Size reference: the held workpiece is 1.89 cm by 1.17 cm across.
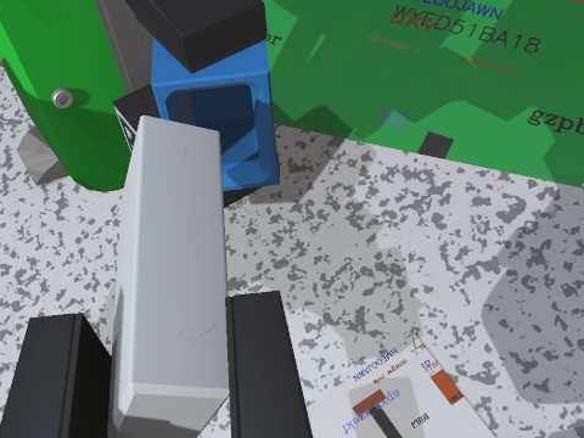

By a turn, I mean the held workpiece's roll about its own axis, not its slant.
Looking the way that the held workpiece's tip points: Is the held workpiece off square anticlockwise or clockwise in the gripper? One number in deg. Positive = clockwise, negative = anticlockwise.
24.7
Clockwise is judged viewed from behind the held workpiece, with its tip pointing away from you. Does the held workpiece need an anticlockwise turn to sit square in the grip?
Yes
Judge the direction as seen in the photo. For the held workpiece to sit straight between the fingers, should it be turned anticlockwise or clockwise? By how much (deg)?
Anticlockwise, 24.7°
